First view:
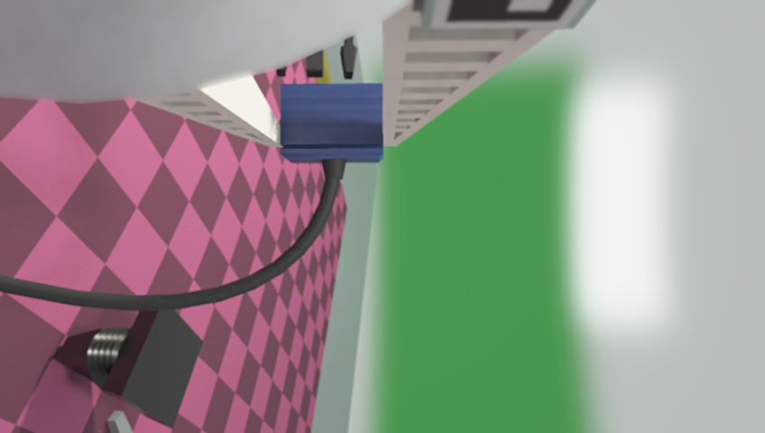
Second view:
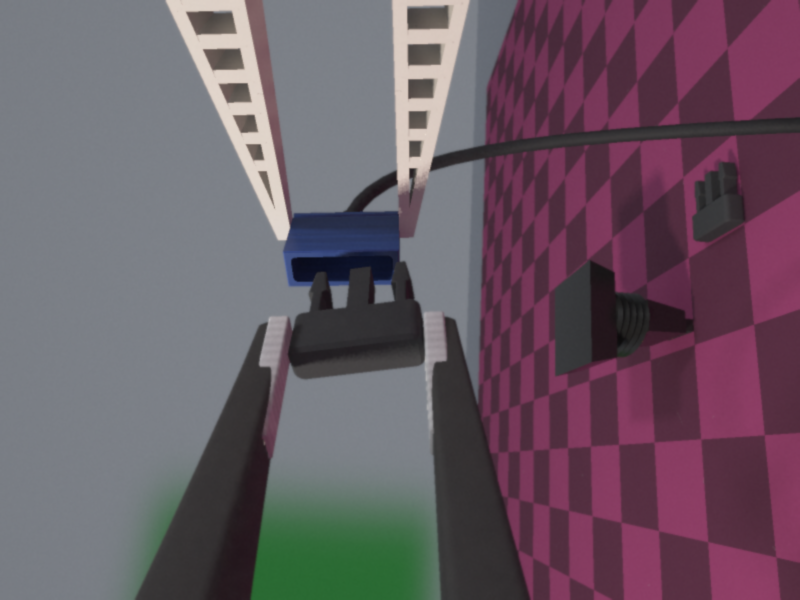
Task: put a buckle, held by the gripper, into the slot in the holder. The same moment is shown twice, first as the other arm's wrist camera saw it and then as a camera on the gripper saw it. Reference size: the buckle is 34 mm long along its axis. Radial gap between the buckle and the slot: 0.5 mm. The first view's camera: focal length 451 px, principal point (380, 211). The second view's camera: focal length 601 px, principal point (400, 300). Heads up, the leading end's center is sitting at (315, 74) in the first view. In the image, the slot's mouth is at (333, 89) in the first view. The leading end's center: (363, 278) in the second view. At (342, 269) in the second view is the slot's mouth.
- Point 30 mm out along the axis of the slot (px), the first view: (333, 0)
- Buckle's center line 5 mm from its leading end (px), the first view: (315, 59)
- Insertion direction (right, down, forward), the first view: [0.01, 1.00, -0.04]
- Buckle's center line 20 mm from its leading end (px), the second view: (359, 323)
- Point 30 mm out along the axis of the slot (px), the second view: (333, 337)
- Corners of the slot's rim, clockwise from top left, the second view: (289, 257), (392, 255), (393, 280), (293, 282)
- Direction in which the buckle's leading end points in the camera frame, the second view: [0.00, -0.60, 0.80]
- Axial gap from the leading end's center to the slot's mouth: 5.0 mm
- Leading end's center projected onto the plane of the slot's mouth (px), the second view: (364, 268)
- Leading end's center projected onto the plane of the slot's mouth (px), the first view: (315, 89)

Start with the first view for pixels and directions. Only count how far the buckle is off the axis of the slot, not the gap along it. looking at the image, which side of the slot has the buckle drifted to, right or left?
left

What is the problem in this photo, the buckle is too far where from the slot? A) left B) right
A

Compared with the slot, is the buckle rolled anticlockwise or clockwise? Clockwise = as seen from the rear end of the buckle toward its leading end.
Anticlockwise

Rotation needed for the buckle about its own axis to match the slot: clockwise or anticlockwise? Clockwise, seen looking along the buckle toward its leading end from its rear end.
Clockwise

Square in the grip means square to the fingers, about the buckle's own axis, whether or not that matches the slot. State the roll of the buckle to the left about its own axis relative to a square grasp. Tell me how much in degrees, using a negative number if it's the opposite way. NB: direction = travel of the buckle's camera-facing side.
-7

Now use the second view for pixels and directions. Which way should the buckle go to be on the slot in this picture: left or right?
left

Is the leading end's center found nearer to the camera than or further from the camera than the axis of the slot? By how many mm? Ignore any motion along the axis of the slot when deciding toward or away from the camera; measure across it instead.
1.2 mm nearer
